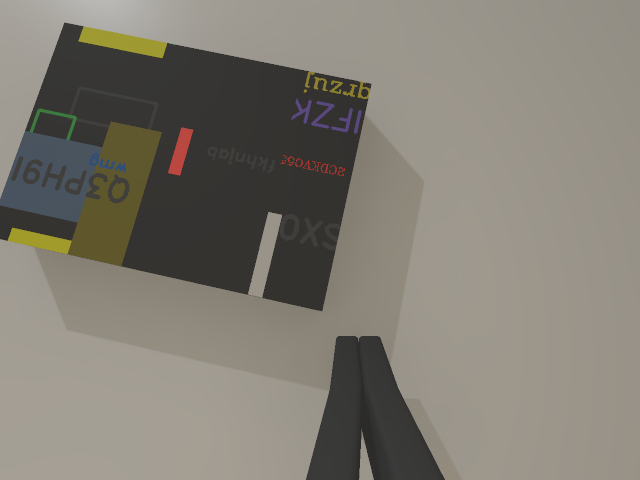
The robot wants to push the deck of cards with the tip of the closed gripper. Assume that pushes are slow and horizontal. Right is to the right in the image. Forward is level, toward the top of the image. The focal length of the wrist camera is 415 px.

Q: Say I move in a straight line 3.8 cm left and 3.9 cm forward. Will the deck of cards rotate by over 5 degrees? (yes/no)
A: no
